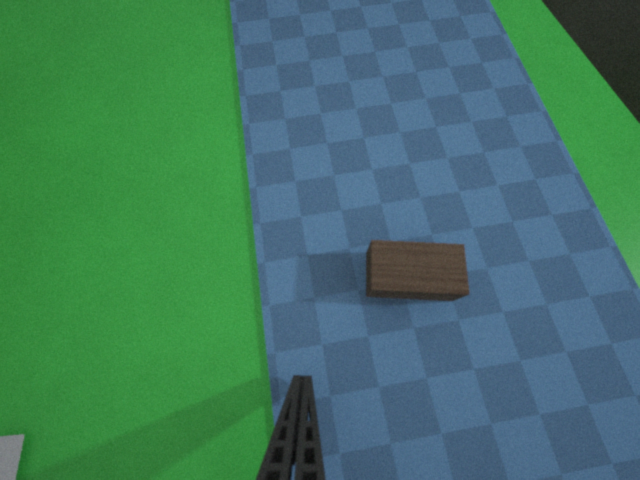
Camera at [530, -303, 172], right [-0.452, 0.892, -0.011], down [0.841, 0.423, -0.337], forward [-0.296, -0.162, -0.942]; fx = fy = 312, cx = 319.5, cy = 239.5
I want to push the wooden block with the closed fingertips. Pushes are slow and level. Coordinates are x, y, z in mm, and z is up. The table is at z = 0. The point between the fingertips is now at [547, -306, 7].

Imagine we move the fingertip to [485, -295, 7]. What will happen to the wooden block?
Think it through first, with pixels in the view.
The push goes from [302, 381] to [374, 279].
In the view, it goes mostly up.
The center of mass is at [413, 271].
The push's line passes left of the center of mass.
Pushing up, left of the center of mass, turns it clockwise.
Answer: It slides, and turns clockwise by about 20° (seen from above).
